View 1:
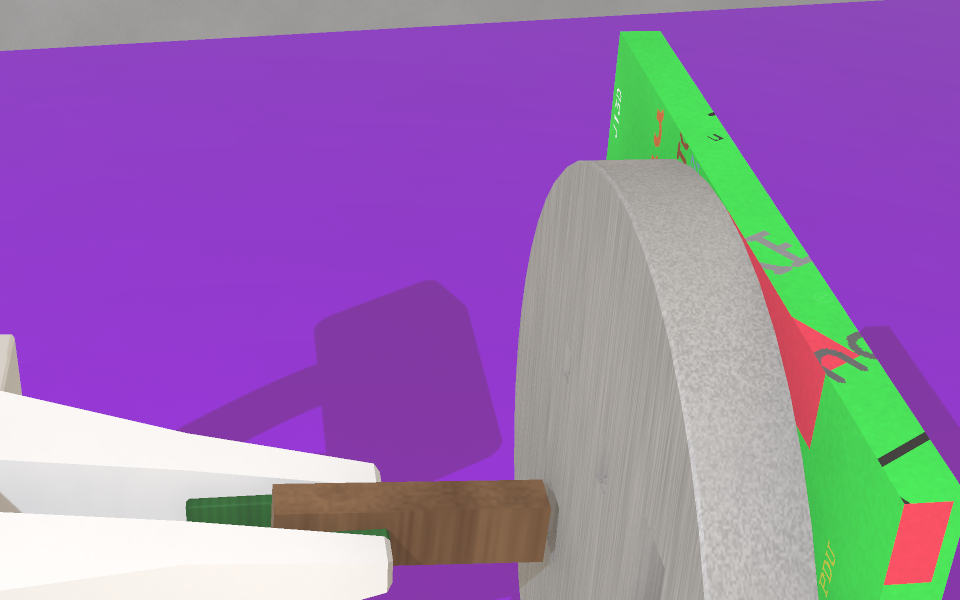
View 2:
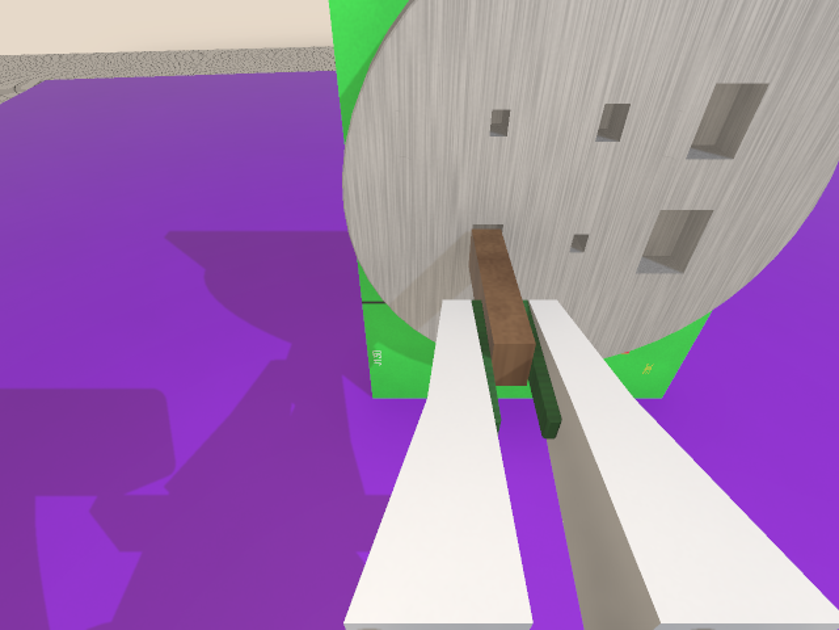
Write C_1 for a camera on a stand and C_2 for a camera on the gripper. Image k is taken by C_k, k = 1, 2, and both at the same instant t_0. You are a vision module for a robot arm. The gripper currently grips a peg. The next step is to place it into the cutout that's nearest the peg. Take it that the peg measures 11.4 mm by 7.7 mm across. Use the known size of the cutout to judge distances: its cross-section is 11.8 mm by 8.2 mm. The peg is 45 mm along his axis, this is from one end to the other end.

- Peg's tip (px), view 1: [542, 520]
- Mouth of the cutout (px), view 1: [551, 520]
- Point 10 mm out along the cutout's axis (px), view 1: [492, 523]
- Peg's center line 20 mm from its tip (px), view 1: [424, 523]
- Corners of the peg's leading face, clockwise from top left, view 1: [542, 479], [551, 509], [542, 561], [534, 531]
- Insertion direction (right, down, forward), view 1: [0.99, -0.03, 0.15]
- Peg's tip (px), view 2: [484, 247]
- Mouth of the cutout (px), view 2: [485, 243]
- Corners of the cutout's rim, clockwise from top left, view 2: [472, 224], [503, 224], [498, 261], [469, 261]
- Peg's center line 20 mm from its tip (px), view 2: [493, 290]
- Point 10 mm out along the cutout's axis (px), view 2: [490, 264]
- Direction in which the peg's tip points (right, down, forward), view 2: [0.00, -0.62, 0.78]
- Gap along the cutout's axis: 0.0014 m
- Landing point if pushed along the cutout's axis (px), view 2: [483, 244]
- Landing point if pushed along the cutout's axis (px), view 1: [550, 520]
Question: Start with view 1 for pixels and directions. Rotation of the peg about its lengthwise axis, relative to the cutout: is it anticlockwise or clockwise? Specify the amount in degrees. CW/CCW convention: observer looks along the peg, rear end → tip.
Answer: 0 degrees
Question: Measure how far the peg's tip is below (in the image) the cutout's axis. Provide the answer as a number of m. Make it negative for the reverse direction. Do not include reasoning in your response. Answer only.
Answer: -0.0001
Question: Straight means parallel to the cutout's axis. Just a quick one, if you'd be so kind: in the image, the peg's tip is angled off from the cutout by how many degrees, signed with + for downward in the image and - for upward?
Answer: +2°
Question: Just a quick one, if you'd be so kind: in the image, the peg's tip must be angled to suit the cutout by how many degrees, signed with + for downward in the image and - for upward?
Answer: -2°
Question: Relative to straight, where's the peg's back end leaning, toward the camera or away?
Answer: It's leaning toward the camera.
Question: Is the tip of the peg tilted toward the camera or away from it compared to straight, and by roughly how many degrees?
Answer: Away from the camera, 2°
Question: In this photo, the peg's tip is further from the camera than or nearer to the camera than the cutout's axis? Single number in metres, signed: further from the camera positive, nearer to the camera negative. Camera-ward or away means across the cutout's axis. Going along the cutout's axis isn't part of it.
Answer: 0.0007
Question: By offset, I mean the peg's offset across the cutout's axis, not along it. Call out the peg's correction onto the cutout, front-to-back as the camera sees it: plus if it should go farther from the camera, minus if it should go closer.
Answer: -0.7 mm
